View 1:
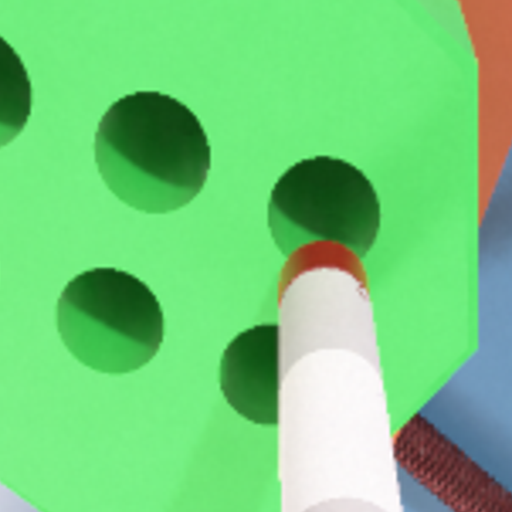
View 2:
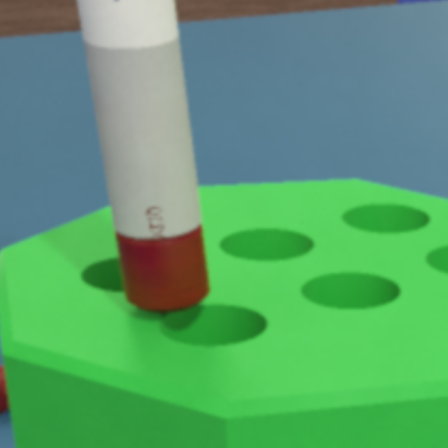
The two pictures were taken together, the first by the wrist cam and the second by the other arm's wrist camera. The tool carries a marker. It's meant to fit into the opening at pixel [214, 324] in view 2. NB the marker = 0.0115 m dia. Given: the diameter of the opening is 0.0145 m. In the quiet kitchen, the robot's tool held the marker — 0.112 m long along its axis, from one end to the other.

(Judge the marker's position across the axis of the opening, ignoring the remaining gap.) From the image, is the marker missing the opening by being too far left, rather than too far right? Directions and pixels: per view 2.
Yes

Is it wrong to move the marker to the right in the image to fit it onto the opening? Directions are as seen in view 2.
No

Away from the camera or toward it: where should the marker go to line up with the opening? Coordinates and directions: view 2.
Toward it

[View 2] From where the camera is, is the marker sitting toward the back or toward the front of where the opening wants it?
back

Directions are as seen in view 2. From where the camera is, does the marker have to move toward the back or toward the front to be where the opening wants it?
front

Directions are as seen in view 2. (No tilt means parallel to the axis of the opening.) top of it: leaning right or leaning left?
left
